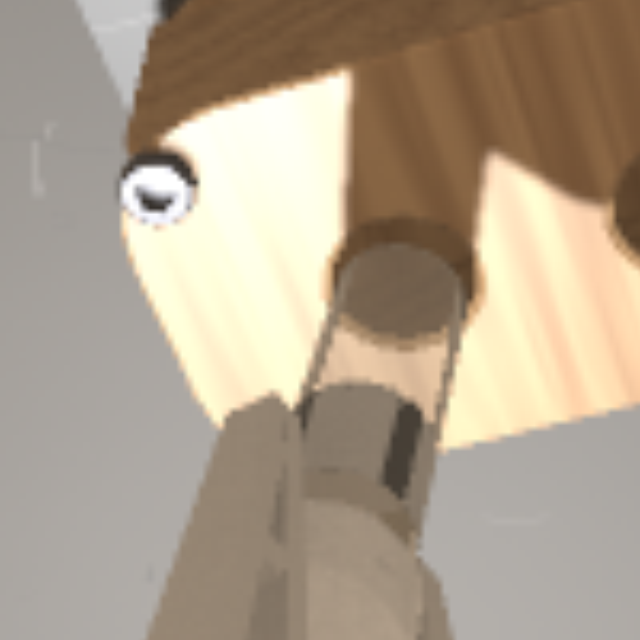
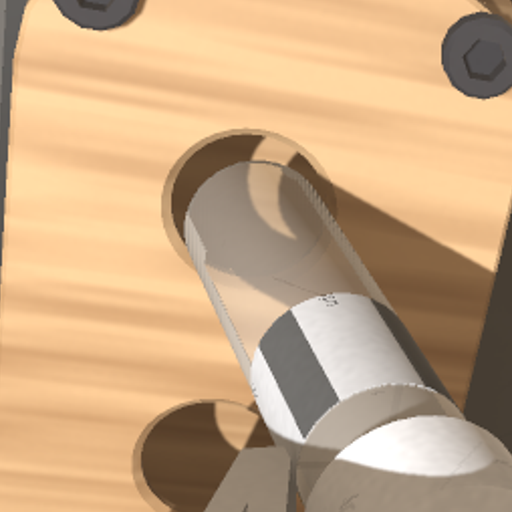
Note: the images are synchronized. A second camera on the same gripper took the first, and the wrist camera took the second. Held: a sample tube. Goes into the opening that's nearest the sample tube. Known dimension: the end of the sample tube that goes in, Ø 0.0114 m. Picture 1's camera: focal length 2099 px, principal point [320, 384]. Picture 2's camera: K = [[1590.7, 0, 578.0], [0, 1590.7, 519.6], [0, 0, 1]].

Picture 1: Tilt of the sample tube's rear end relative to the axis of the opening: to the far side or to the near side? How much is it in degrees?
9° to the near side
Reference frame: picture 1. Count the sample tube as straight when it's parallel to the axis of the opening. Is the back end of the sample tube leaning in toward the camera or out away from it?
toward
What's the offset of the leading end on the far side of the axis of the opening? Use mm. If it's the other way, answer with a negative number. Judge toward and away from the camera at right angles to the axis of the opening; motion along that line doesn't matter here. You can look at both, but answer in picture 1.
0
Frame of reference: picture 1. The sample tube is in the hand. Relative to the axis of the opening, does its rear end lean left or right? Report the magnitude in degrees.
6° left
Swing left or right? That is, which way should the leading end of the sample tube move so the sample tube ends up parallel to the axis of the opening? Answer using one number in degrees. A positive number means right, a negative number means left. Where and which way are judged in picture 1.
-6
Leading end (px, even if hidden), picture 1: [401, 300]
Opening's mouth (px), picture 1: [404, 284]
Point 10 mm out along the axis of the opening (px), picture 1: [402, 353]
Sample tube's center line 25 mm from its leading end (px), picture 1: [362, 443]
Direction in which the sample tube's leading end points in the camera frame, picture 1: [0.15, -0.47, 0.87]
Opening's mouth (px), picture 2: [250, 211]
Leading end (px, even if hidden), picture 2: [253, 223]
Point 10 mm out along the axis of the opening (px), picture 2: [252, 264]
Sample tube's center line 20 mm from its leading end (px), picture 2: [313, 332]
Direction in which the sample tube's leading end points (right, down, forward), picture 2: [-0.37, -0.53, 0.76]
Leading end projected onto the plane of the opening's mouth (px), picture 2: [252, 210]
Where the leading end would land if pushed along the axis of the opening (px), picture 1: [402, 283]
